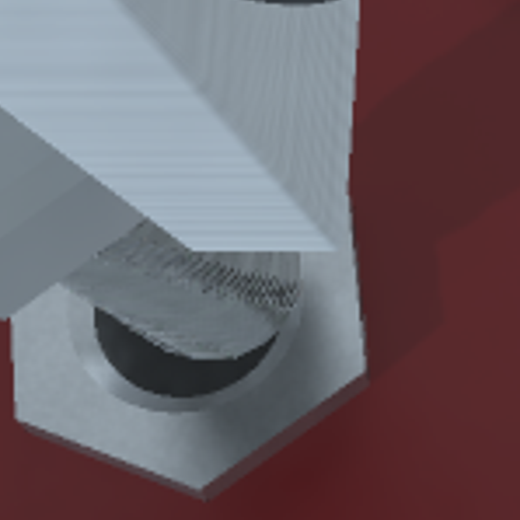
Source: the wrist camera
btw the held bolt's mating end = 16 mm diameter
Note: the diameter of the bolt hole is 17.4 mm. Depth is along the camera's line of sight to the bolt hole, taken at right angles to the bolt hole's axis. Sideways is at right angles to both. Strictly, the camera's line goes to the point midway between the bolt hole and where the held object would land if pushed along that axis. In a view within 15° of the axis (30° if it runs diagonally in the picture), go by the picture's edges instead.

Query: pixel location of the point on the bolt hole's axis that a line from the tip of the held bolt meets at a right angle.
[173, 278]
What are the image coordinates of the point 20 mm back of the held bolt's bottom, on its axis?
[173, 240]
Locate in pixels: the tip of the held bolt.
[215, 275]
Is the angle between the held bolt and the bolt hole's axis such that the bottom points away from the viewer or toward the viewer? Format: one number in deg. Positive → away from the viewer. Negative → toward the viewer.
+8
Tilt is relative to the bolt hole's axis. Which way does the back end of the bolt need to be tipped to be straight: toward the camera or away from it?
The back end needs to be tipped away from the camera.
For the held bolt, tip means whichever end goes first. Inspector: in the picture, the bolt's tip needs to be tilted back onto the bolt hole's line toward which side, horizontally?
Left
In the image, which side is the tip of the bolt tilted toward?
Right
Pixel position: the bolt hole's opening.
[185, 301]
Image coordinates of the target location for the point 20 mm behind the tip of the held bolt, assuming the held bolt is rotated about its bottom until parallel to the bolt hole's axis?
[177, 200]
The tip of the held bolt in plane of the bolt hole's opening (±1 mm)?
no
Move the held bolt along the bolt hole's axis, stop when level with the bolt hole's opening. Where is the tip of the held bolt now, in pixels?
[227, 299]
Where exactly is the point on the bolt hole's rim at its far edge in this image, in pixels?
[145, 225]
